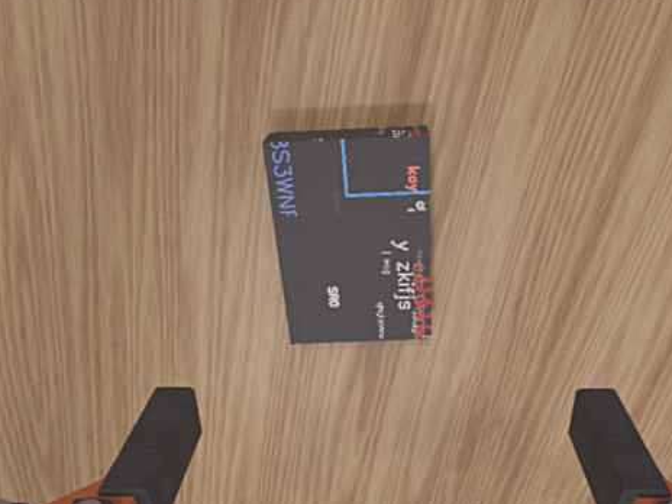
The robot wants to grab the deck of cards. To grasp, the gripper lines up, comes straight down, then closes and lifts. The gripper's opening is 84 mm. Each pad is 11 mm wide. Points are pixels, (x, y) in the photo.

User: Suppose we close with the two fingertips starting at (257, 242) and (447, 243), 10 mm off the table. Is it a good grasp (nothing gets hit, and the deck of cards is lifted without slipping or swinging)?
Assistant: Yes.
